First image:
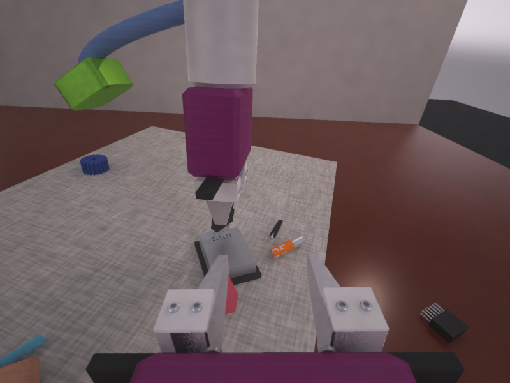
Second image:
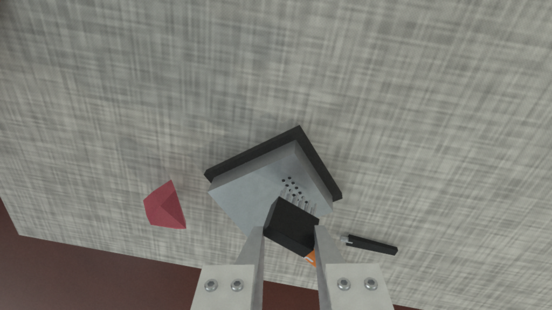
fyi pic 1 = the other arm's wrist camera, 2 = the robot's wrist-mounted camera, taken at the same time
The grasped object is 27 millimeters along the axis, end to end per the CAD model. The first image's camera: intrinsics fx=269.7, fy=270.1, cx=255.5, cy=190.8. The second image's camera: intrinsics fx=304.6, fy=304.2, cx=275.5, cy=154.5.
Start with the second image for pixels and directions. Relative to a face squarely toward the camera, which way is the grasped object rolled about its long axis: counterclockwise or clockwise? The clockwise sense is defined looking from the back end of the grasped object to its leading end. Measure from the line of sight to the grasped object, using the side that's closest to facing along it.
Clockwise
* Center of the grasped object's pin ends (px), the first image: (221, 231)
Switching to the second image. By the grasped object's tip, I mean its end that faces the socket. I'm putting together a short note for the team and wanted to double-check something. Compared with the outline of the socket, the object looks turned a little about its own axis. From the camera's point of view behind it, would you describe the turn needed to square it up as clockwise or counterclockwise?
Clockwise
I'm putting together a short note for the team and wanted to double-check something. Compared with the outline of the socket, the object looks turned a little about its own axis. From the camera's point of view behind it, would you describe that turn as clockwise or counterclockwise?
Counterclockwise
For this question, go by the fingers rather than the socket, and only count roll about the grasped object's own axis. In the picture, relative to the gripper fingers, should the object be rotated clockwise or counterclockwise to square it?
It should be rotated counterclockwise.
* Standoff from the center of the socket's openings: 5.7 mm
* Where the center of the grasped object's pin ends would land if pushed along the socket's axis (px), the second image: (299, 190)
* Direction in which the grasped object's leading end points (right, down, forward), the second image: [0.26, -0.61, 0.75]
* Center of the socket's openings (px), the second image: (295, 191)
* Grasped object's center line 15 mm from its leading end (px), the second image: (292, 221)
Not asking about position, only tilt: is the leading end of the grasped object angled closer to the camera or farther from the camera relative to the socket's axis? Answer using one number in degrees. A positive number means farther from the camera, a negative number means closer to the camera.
-6
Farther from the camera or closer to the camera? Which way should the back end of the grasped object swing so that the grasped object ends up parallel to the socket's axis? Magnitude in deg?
6° closer
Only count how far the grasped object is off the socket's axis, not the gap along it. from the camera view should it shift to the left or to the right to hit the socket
to the left
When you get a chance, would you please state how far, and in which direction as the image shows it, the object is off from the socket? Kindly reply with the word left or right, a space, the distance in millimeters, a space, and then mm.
right 2.2 mm
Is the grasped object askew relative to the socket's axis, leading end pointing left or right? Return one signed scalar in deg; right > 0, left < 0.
8
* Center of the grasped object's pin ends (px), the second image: (299, 197)
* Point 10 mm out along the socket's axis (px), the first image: (222, 229)
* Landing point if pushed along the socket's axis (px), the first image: (221, 235)
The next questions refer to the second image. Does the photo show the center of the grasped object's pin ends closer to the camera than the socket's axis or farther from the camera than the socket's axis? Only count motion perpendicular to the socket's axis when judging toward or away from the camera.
Closer
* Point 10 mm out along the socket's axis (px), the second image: (294, 205)
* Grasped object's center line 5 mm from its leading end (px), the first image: (221, 227)
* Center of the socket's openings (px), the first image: (222, 237)
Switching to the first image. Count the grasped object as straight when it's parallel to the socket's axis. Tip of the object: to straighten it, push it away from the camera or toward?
Toward
